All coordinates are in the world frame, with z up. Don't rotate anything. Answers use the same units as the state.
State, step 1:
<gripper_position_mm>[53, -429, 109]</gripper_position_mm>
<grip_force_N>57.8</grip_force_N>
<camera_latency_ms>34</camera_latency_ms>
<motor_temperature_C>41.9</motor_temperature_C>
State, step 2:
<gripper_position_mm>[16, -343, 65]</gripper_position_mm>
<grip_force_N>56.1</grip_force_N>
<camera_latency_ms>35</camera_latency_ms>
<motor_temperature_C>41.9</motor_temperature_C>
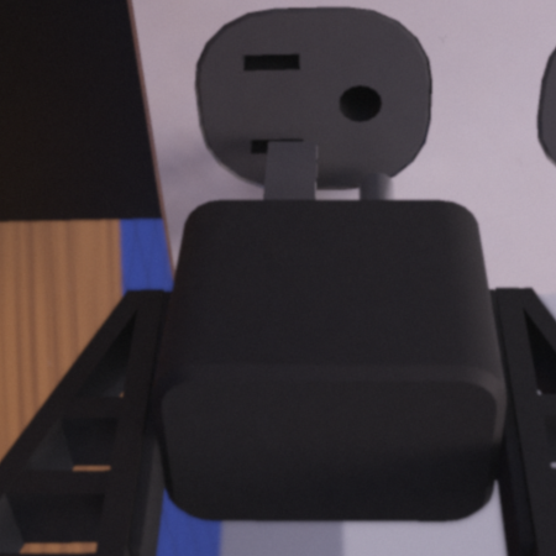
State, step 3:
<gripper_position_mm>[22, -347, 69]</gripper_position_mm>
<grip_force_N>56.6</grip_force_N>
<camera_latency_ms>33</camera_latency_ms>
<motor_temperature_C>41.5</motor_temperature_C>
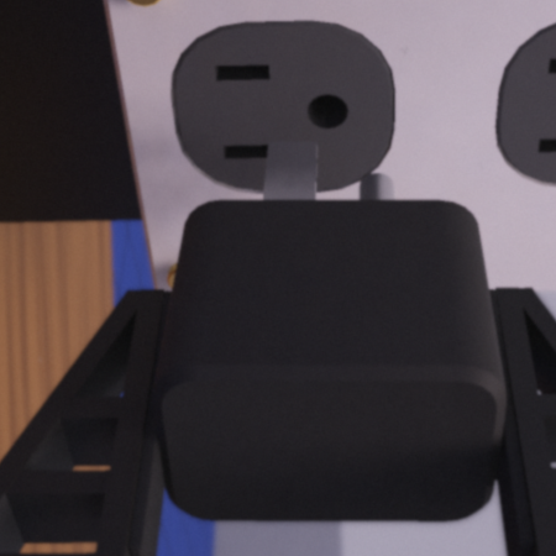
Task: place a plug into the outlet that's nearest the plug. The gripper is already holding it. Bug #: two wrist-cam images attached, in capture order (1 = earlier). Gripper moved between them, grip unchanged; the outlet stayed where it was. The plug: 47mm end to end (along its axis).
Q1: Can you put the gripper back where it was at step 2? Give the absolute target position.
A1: [16, -343, 65]
